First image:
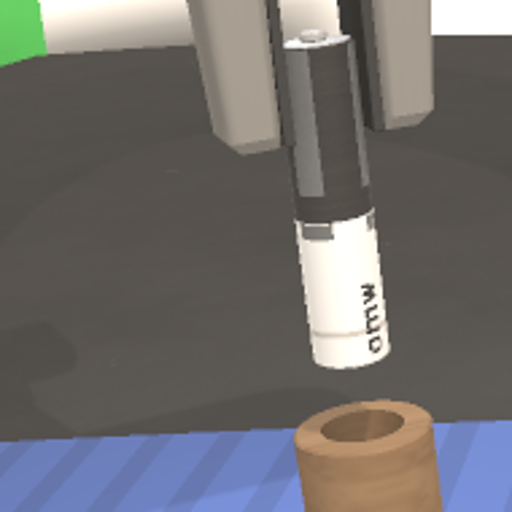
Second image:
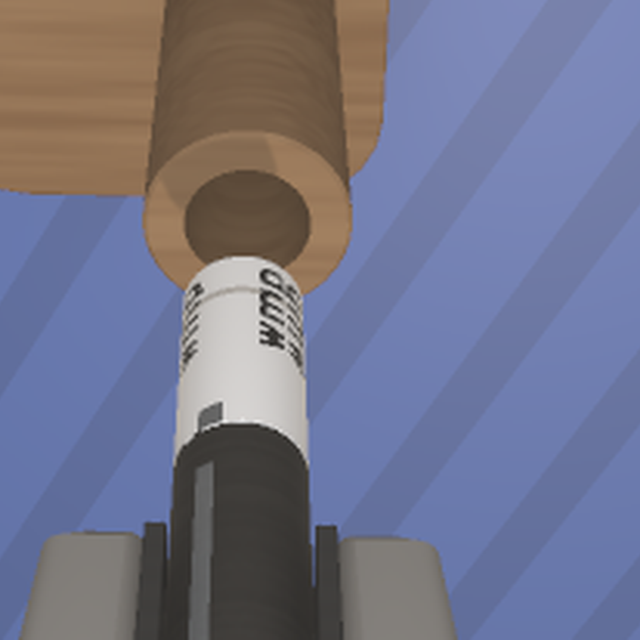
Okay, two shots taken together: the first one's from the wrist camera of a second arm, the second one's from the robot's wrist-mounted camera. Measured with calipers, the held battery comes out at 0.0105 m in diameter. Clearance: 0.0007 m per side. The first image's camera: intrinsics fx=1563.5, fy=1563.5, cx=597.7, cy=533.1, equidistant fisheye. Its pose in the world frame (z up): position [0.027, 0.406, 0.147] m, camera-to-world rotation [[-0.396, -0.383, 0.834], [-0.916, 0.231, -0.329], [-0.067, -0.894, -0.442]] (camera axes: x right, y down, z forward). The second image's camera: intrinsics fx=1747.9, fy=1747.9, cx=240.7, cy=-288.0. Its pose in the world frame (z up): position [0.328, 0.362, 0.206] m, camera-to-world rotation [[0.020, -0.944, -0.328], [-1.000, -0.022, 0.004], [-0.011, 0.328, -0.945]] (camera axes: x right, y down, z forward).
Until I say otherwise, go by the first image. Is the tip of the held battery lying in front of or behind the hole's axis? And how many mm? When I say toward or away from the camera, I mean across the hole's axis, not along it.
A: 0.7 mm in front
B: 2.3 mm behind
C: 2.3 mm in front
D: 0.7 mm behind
A

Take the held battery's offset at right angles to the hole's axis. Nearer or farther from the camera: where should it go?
farther
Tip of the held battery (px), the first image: (352, 356)
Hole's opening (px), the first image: (362, 425)
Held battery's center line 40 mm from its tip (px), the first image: (317, 70)
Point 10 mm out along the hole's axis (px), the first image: (353, 359)
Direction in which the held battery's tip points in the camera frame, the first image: [0.07, 0.89, 0.44]
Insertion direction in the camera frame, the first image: [0.07, 0.89, 0.44]
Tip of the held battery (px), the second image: (243, 303)
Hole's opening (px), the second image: (247, 224)
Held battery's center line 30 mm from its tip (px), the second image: (239, 573)
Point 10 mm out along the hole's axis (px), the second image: (246, 292)
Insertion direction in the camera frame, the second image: [0.01, -0.33, 0.94]
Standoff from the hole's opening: 10.7 mm
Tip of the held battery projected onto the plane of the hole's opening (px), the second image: (244, 230)
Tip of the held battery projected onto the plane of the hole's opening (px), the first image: (361, 427)

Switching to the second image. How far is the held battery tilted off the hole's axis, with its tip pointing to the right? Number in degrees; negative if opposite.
0
